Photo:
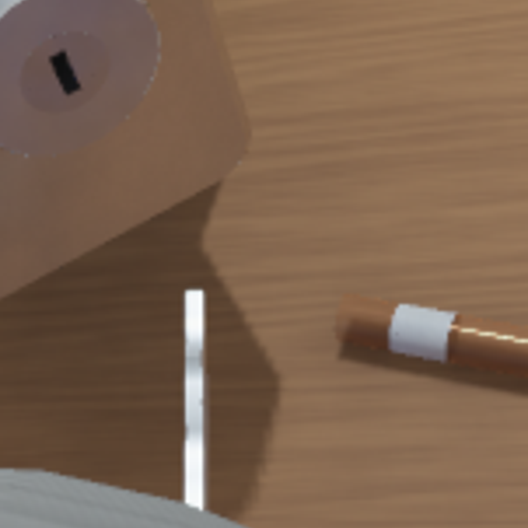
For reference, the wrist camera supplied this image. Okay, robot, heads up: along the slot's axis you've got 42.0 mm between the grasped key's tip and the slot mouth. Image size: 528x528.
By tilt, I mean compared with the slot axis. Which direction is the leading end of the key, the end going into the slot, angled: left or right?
right
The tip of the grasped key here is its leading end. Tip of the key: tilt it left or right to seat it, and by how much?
Left by 27°
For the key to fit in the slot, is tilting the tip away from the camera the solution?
Yes
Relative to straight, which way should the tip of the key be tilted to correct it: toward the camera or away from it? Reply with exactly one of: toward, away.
away
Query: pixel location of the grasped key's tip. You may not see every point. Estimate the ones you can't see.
x=195, y=295
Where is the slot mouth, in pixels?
x=64, y=73
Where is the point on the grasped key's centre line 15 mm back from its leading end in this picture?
x=196, y=412
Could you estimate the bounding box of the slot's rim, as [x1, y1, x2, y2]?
[48, 49, 81, 96]
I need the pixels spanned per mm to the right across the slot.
7.5
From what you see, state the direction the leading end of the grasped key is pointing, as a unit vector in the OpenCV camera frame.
[-0.02, -0.98, 0.22]
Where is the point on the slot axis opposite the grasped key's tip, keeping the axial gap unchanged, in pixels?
x=194, y=296
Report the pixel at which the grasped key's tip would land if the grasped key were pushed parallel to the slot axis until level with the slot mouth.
x=65, y=72
